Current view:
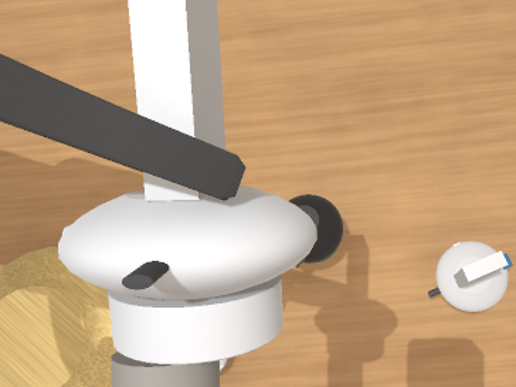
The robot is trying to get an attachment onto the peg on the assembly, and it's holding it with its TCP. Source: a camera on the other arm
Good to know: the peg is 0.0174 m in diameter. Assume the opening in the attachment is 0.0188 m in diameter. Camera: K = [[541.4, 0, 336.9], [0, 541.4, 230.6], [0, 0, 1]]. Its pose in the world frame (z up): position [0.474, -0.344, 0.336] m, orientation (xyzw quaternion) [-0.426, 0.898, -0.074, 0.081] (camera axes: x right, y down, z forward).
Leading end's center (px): [201, 330]
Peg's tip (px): [166, 352]
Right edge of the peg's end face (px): [219, 348]
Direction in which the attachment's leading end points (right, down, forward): [0.02, 0.98, 0.19]
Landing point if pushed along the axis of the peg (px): [201, 347]
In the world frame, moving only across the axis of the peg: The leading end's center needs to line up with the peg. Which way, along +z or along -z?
+z
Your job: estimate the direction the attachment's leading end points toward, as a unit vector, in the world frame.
[-0.71, 0.59, -0.38]
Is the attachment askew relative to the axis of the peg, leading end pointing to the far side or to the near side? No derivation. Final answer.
Far side
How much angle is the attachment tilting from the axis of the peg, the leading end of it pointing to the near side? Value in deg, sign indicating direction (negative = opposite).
-8
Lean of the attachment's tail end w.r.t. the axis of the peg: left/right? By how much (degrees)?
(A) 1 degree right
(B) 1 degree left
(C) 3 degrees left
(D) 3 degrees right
C
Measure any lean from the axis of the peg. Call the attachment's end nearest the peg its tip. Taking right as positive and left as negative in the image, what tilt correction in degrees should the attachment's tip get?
-3°
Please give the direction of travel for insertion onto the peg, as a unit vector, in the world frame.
[-0.75, 0.62, -0.24]
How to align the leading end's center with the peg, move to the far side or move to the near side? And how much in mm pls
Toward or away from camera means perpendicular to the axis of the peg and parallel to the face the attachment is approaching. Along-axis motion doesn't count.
Near side, 1.4 mm
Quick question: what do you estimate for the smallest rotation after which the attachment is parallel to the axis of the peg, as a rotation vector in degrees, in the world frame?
[6, 7, 0]
